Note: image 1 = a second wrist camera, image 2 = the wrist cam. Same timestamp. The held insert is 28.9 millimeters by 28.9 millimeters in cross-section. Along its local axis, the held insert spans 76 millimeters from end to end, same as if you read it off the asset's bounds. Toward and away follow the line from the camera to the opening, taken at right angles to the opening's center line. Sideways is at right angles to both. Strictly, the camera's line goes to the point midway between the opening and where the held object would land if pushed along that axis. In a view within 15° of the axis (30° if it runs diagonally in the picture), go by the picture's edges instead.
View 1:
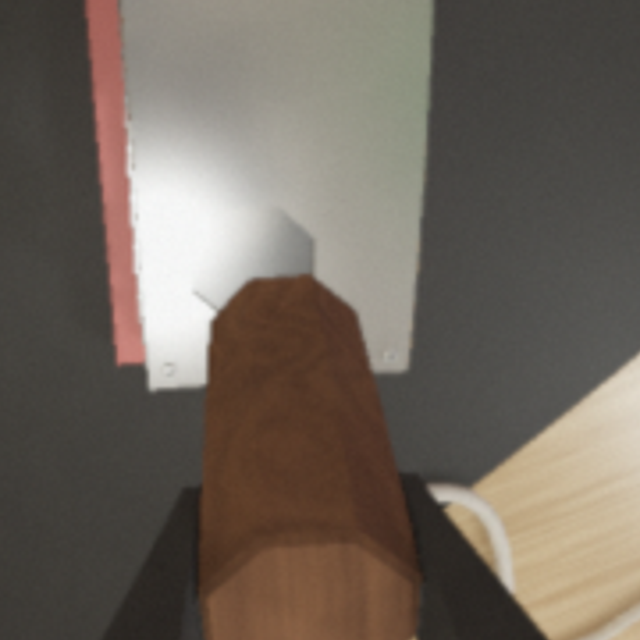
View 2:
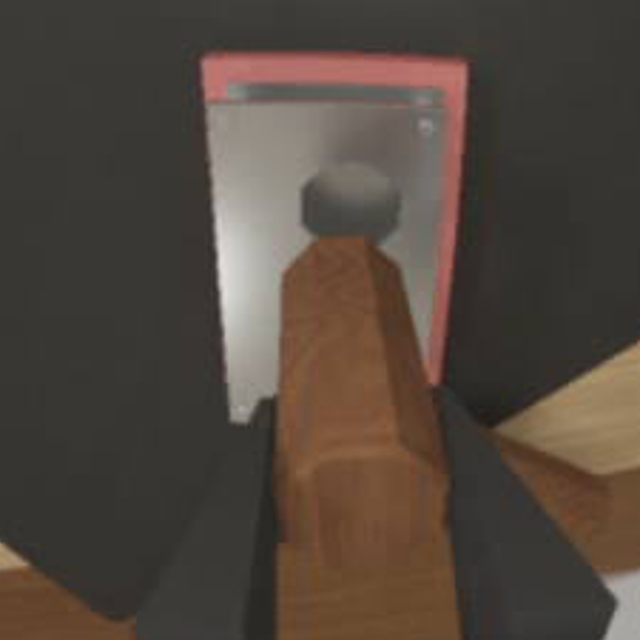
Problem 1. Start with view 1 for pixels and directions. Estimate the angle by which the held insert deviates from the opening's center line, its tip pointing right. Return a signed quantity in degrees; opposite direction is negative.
7
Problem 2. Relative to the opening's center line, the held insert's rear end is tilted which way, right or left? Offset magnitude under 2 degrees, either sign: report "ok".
Left
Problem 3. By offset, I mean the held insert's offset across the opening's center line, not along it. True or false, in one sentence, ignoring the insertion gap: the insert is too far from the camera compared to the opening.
False, it is not too far from the camera.
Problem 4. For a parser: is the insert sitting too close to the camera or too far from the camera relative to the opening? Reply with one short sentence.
It is too close to the camera.
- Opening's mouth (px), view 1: (253, 266)
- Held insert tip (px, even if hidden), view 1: (284, 339)
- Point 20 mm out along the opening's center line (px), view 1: (268, 303)
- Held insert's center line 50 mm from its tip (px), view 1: (300, 497)
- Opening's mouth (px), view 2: (350, 210)
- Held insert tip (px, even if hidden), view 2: (341, 288)
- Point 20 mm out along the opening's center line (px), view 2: (345, 239)
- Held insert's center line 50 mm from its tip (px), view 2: (354, 416)
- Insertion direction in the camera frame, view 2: [0.20, -0.61, 0.77]
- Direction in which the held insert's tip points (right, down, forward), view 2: [0.07, -0.62, 0.78]
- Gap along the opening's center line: 42.1 mm
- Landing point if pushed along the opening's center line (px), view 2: (352, 220)
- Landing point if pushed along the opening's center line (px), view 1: (250, 254)
